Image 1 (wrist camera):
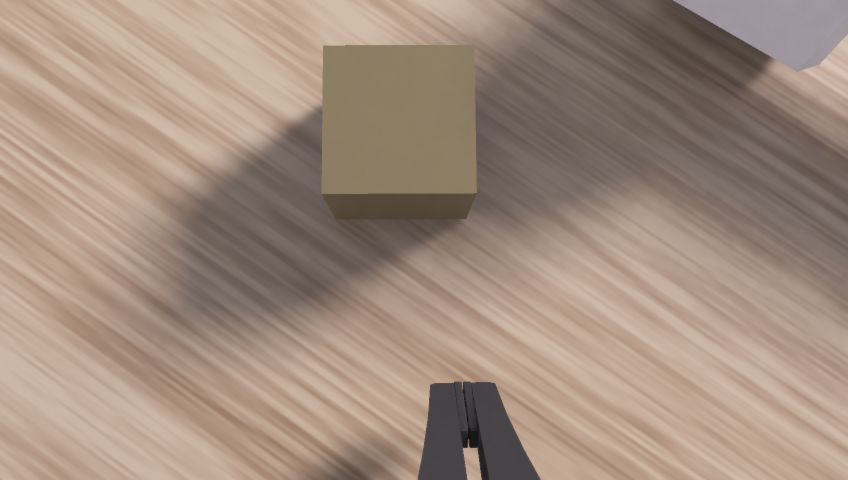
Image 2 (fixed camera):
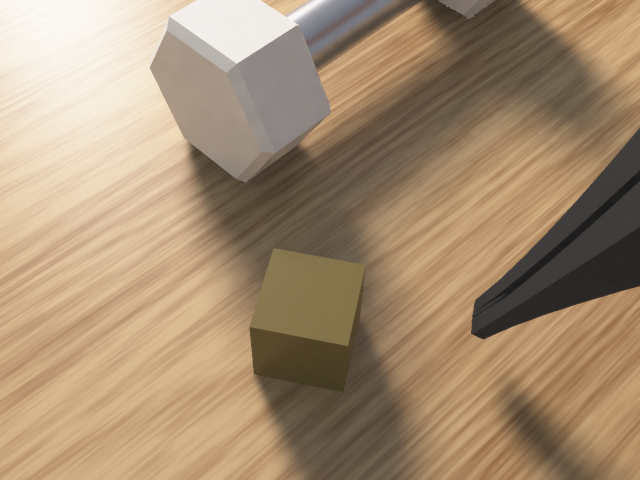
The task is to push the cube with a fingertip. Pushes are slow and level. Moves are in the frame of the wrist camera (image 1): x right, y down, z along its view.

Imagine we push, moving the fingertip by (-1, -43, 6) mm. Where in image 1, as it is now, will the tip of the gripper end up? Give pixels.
(457, 169)

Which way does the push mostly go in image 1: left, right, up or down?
up

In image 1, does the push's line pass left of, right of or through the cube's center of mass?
Right of it

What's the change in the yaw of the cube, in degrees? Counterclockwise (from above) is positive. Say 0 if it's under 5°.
15

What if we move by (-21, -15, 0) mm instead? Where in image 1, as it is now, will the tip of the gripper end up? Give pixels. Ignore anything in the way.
(353, 314)

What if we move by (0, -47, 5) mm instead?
(461, 149)
